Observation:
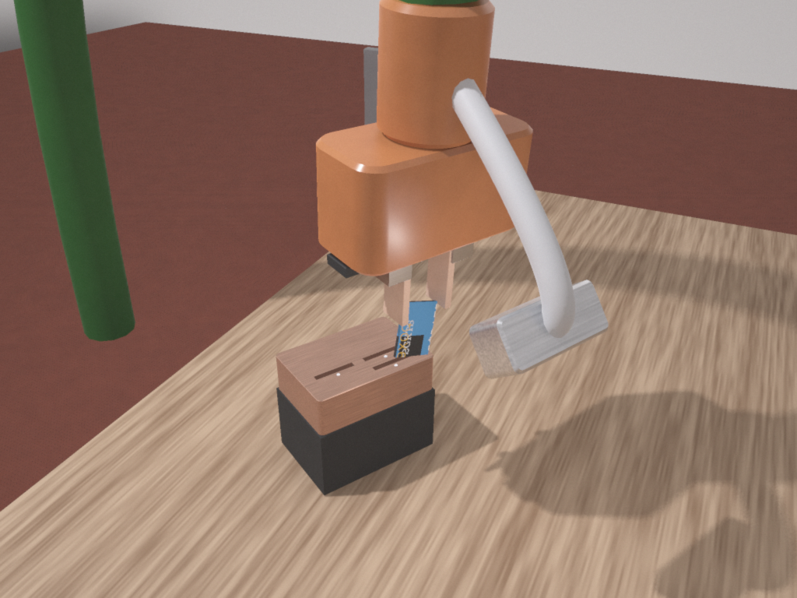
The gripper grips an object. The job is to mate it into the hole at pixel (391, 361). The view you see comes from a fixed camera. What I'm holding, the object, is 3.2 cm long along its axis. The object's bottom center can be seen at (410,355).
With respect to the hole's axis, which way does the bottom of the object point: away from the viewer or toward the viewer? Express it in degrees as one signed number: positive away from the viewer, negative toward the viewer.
-17
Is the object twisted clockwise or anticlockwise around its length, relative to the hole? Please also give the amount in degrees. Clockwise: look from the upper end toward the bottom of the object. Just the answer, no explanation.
Anticlockwise, 3°
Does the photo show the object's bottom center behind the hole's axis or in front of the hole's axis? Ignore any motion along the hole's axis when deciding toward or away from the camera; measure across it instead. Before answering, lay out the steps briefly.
Bottom at (410,355), hole at (391,361)
Gap along the axis ≈ 15.9 mm
Pushed straight in, it lands at (410,378)
Its miss has a component of 16.2 px toward the viewer
Scale that way ≈ 1.01 px/mm
Offset = 16.2 / 1.01 = 16.0 mm
Answer: In front
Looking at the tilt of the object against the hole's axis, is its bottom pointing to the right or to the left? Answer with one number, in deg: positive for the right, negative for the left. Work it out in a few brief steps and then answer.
Bottom at (410,355)
30 mm back along its center line: (419,304)
If it were straight, that would be at (411,310)
The difference has a component of 8.1 px to the right
At about 1.82 px/mm, that's 8.1 / 1.82 = 4.5 mm
Its upper end leans asin(4.5 / 30) = 9° that way, so its bottom points to the left
Answer: -9
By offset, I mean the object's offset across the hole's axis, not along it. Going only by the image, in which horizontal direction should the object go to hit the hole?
Leftward
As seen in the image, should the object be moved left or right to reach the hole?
Left
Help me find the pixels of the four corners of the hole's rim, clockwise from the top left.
(372,367), (407,353), (410,356), (375,370)
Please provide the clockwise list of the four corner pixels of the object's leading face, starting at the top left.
(393,356), (425,353), (428,354), (395,357)
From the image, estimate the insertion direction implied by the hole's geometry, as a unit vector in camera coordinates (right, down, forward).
[-0.01, 0.86, 0.51]
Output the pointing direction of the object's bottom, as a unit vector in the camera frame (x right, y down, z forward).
[-0.16, 0.96, 0.23]
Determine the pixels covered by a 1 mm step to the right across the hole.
1.7
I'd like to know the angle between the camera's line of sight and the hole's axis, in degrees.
55°
